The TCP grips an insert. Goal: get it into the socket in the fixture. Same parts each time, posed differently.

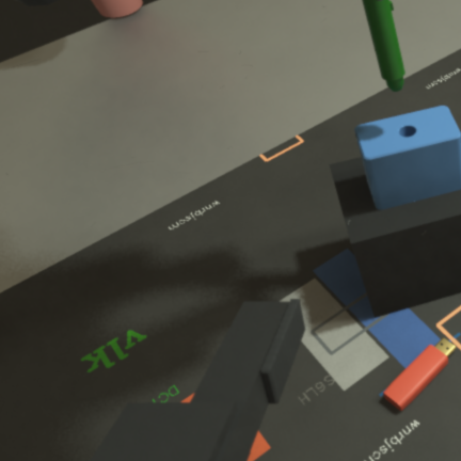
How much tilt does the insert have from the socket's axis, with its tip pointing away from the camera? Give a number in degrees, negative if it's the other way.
-6.8
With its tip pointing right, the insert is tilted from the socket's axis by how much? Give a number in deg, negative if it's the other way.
3.4
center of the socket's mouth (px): (407, 131)

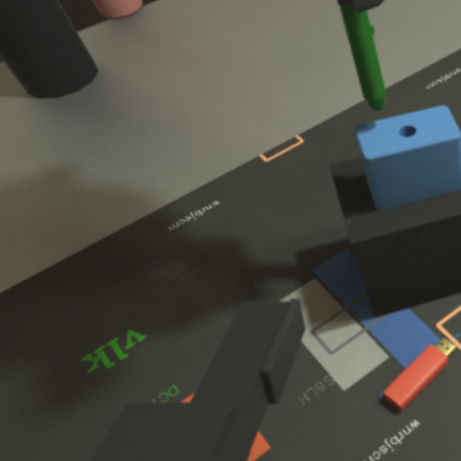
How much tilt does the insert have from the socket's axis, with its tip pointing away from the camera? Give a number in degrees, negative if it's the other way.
-9.4
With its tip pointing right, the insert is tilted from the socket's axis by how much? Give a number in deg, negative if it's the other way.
2.3
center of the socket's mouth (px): (407, 131)

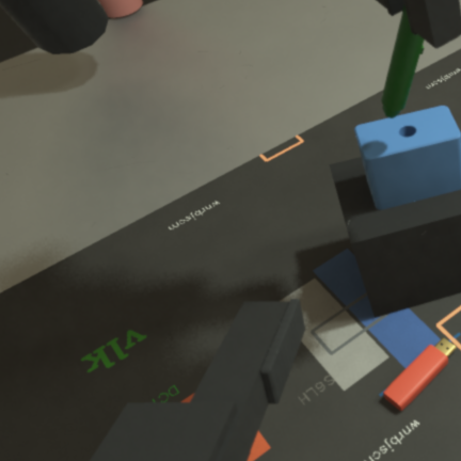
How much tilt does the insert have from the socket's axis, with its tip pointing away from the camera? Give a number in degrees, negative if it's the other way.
7.0
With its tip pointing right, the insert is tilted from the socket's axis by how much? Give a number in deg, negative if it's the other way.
-19.5
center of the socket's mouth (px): (407, 131)

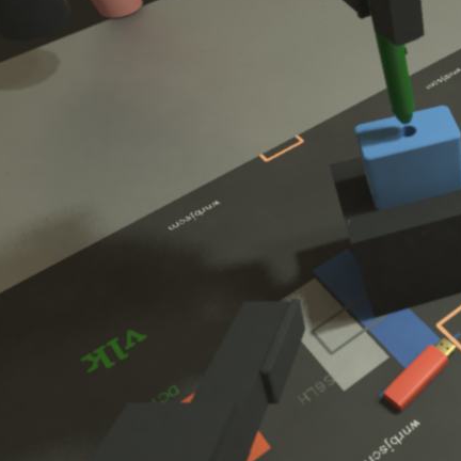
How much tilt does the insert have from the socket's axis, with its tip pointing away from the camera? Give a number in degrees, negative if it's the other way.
0.6
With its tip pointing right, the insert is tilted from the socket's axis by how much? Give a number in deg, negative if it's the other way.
1.5
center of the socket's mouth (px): (407, 131)

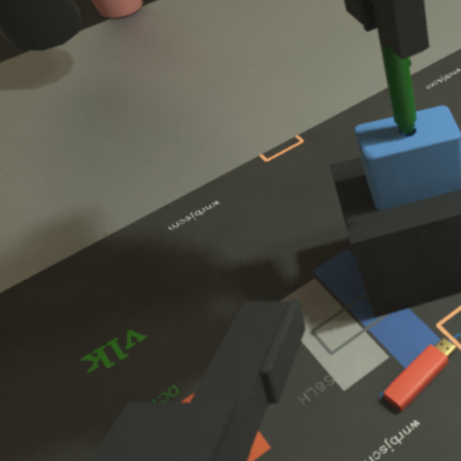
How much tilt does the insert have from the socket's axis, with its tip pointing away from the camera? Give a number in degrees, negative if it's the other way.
0.0
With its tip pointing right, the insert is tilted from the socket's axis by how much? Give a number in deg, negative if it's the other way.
0.0
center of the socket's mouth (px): (407, 131)

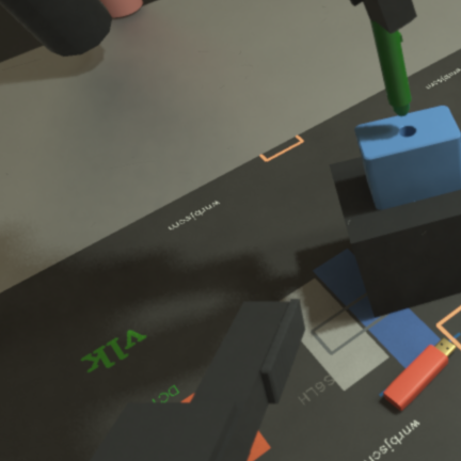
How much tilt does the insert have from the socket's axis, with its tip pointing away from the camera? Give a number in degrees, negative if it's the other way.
-4.2
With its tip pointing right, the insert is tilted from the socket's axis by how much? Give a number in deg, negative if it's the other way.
1.8
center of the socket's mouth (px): (407, 131)
